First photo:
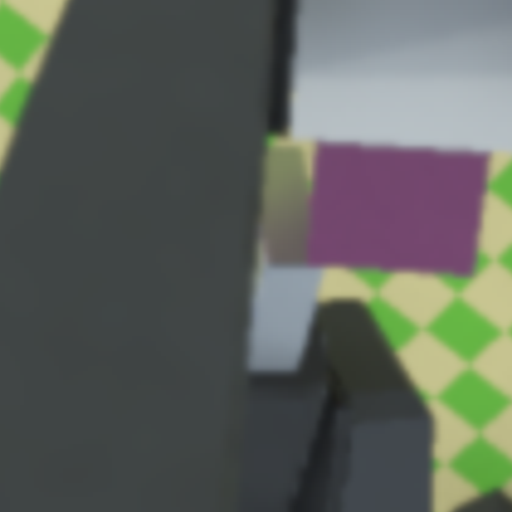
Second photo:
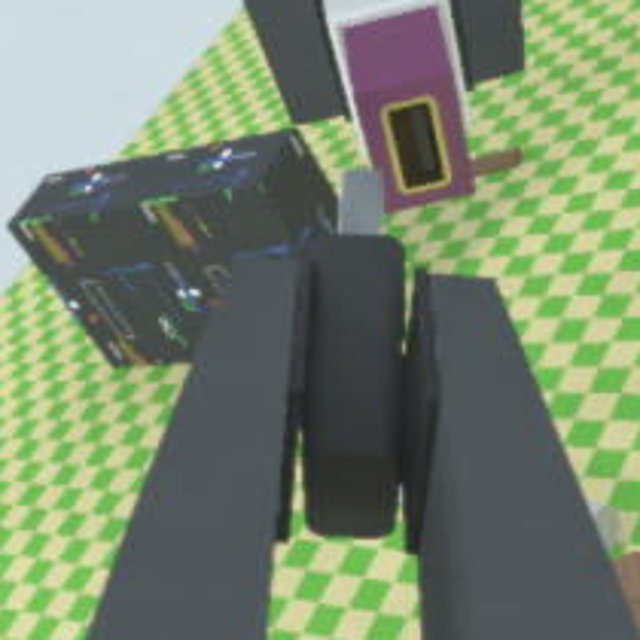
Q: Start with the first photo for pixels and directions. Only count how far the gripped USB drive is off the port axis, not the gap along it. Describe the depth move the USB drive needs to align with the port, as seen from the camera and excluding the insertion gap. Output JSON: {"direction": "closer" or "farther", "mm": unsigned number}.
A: {"direction": "closer", "mm": 1.7}

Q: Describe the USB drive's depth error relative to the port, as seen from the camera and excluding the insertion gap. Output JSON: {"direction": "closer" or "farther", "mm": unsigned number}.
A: {"direction": "farther", "mm": 1.7}

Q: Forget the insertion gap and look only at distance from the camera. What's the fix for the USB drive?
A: Move it toward the camera.

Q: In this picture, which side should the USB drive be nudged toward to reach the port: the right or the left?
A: It should be nudged toward the right.

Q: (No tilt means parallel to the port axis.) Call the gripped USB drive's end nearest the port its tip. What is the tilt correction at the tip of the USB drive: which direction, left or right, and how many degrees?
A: Left, 8°

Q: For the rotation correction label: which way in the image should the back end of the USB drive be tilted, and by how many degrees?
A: Right, 8°
